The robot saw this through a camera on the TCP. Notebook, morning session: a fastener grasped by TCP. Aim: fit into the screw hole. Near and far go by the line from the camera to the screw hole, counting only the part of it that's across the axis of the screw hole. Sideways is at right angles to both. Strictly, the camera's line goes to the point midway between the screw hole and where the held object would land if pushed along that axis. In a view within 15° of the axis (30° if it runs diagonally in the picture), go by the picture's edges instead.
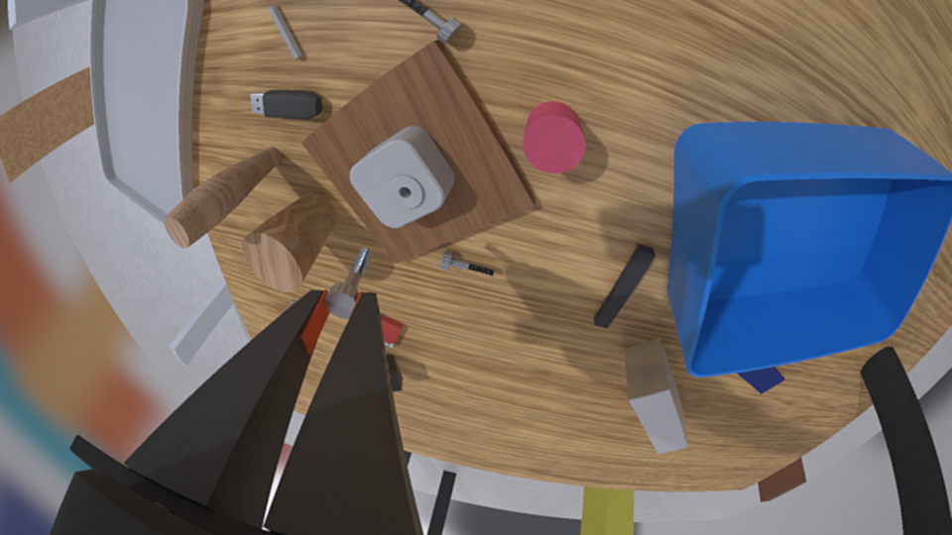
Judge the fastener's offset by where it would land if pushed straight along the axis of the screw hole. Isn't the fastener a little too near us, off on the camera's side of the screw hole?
No
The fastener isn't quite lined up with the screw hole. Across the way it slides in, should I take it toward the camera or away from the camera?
toward
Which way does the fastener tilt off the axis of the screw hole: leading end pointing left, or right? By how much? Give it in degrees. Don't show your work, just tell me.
5° left
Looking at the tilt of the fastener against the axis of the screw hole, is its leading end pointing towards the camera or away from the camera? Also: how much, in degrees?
9° away
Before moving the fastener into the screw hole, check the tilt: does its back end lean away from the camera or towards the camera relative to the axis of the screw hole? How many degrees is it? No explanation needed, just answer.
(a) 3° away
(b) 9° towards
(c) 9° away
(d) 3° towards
b
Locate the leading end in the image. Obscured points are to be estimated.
(366, 253)
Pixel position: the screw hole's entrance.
(405, 193)
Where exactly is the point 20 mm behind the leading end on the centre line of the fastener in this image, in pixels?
(351, 284)
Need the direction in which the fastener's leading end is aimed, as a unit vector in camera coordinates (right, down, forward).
[0.02, -0.58, 0.81]
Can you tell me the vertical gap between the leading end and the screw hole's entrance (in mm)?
36.1
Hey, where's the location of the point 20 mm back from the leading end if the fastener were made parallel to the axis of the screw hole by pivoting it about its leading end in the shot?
(343, 287)
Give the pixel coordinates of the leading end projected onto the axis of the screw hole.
(372, 238)
